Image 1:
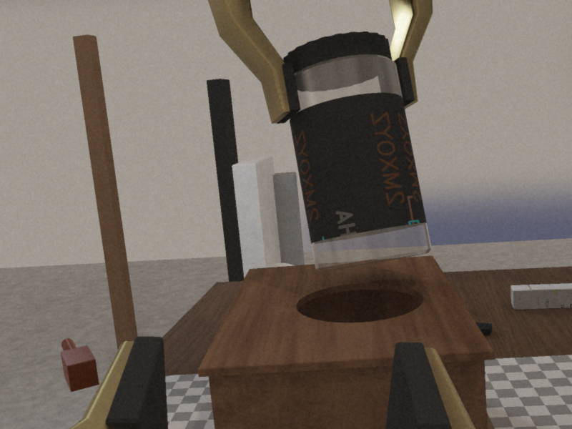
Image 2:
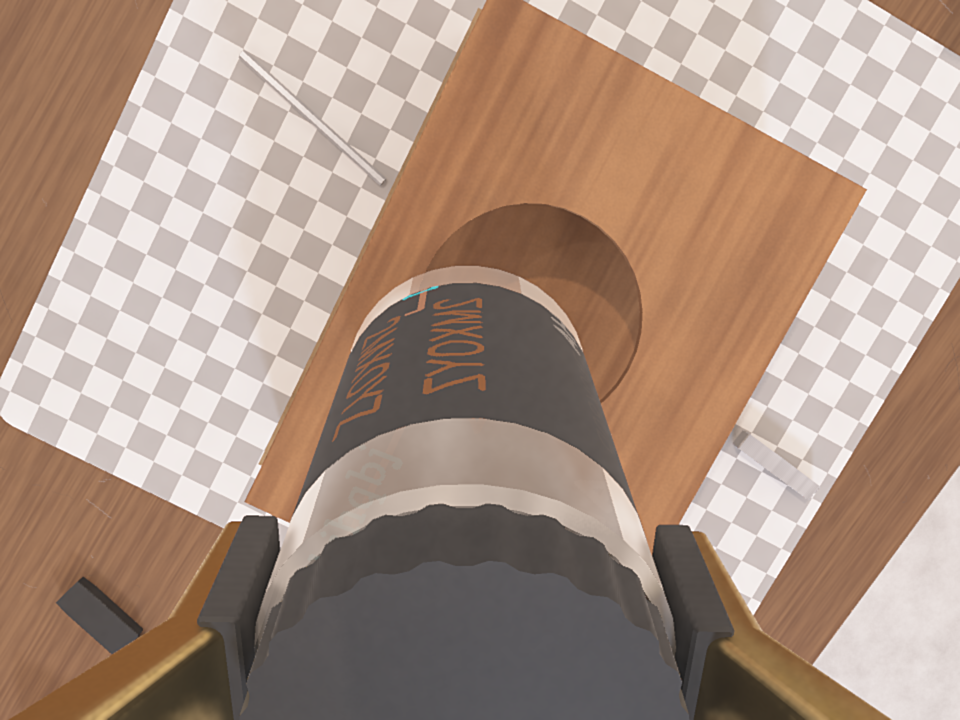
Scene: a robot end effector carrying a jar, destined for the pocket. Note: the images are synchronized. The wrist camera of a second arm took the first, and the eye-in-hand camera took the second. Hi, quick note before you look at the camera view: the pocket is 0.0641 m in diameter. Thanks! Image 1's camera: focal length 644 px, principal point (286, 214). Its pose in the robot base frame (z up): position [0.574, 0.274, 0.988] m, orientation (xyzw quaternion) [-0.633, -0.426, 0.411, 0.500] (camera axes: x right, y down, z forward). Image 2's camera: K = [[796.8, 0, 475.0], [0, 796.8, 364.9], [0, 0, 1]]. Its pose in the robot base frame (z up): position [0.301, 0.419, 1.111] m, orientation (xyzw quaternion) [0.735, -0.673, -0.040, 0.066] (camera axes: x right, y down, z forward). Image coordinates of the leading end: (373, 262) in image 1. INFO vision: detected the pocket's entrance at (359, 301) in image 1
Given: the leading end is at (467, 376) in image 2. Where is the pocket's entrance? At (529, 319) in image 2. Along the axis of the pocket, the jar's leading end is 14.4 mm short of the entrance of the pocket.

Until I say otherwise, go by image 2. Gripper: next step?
Tilt the jar's back end 15 degrees up in the image, pivoting on its leading end. Shift the jar 17.8 mm right and 13.8 mm up in the image. Then push it straight in.
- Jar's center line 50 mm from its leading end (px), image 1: (356, 170)
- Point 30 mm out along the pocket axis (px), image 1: (354, 243)
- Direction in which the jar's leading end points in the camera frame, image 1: [0.17, 0.98, -0.09]
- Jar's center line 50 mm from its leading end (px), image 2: (466, 476)
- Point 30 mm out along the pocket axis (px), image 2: (541, 330)
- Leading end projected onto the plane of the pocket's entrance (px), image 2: (466, 368)
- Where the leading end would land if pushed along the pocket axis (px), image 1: (375, 288)
